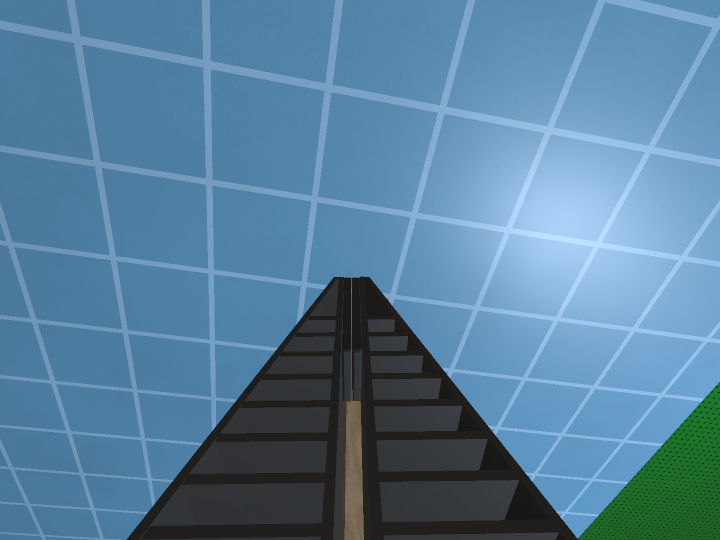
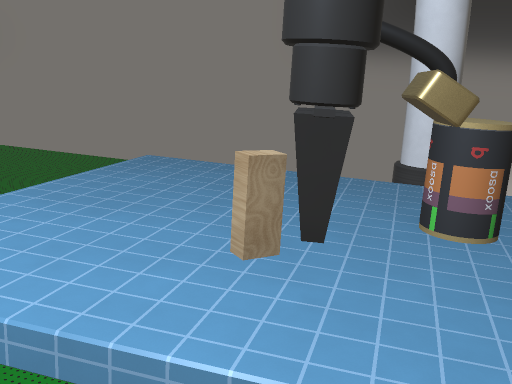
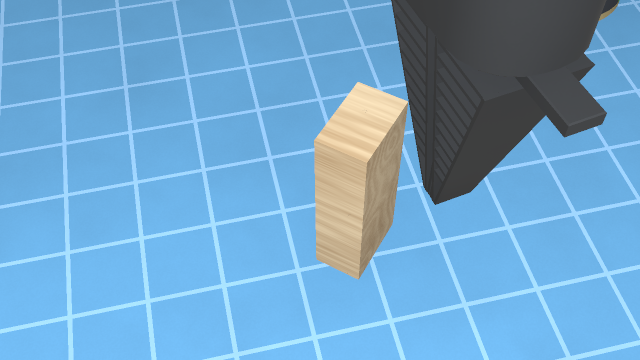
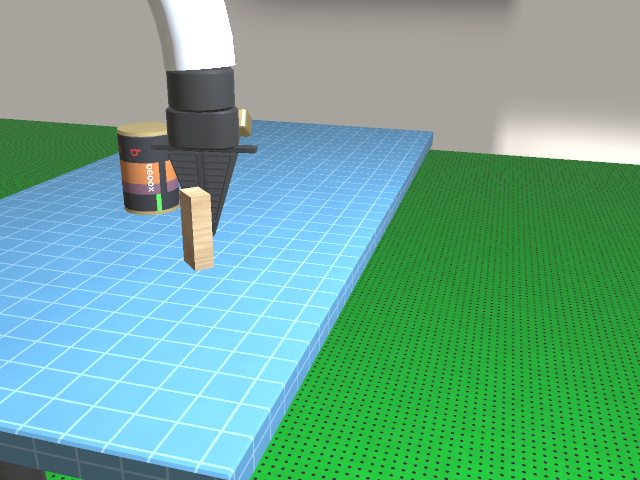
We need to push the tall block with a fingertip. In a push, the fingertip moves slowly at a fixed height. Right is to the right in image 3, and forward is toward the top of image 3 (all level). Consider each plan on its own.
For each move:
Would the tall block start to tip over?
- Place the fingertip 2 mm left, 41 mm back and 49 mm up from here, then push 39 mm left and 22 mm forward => Yes.
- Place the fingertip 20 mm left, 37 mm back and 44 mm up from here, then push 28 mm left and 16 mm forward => Yes.
